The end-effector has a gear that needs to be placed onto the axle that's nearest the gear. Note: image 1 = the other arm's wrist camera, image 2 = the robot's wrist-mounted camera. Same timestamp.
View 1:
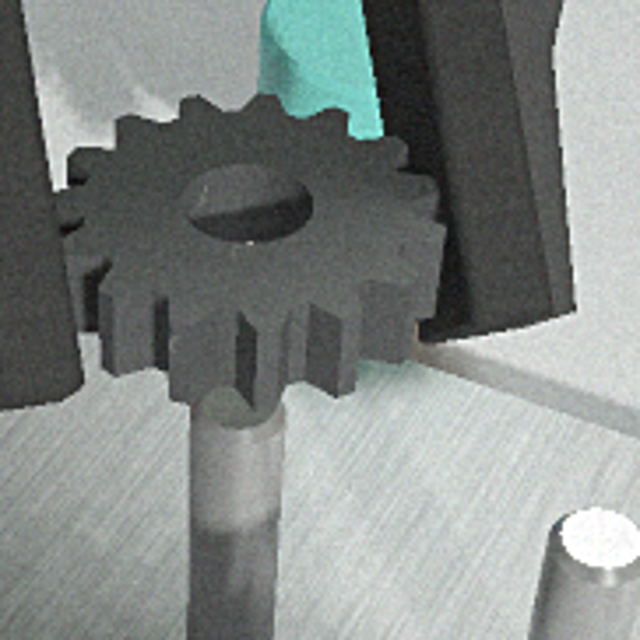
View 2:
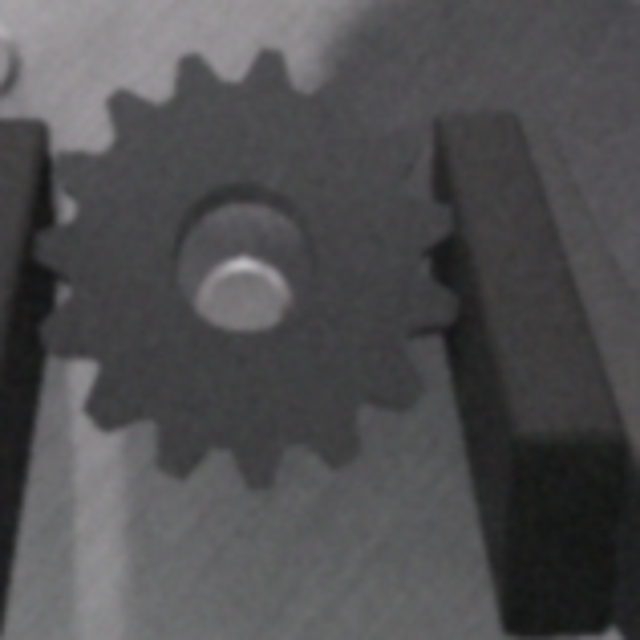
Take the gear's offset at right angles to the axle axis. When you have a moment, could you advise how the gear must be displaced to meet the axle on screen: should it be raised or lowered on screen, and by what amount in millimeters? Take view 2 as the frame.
Lowered, 1.0 mm
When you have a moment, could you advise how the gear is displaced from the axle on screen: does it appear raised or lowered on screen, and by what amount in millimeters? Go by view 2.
Raised, 1.0 mm
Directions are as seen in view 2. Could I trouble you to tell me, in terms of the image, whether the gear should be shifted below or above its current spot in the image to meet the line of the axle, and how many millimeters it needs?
Below, 1.0 mm
